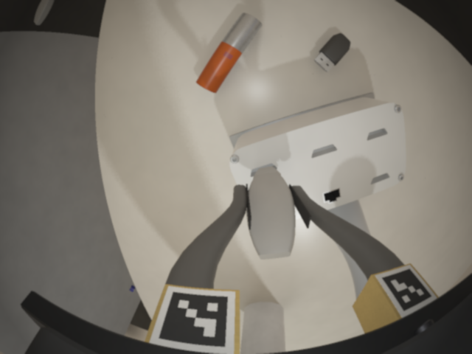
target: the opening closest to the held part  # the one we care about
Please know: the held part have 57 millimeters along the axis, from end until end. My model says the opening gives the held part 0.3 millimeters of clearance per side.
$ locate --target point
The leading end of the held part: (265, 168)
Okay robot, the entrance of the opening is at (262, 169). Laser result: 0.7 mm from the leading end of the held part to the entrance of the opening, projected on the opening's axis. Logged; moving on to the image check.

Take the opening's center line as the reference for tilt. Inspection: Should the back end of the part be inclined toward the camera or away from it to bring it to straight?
The back end should be inclined 22° toward the camera.
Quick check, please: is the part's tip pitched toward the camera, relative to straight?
Yes
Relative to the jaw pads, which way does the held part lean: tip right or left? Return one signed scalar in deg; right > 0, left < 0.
0
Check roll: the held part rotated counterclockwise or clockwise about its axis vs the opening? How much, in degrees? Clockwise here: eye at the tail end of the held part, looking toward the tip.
9° clockwise
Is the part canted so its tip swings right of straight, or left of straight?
Left
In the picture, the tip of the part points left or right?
left
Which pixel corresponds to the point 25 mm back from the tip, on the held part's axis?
(269, 200)
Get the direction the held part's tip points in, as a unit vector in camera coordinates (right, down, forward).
[0.02, -0.73, 0.68]
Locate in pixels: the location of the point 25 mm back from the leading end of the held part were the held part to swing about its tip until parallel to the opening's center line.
(267, 187)
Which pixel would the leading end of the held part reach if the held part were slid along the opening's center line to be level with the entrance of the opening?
(265, 168)
